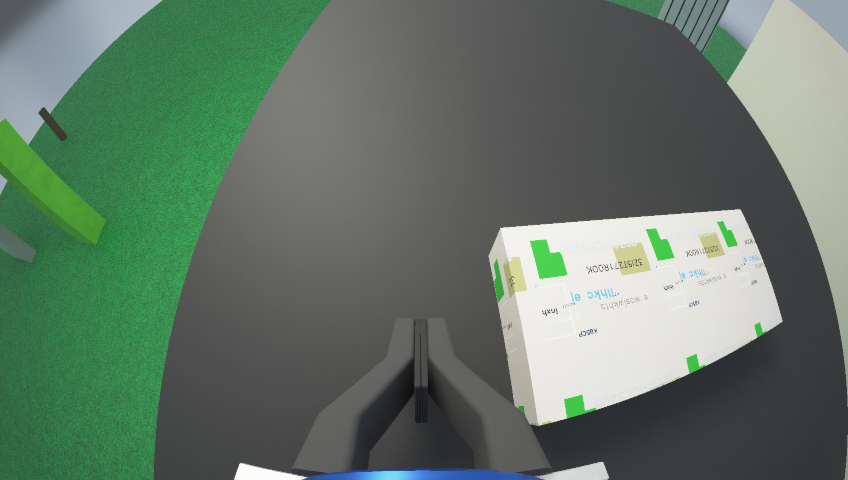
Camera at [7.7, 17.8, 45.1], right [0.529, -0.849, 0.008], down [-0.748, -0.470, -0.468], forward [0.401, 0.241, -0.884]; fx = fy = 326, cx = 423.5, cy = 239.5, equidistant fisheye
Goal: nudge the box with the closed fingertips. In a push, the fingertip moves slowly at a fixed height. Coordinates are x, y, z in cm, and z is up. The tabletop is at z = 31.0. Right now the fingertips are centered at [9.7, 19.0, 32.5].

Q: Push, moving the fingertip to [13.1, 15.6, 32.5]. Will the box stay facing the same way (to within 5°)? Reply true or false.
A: true

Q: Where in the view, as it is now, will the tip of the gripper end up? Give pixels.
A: [534, 309]
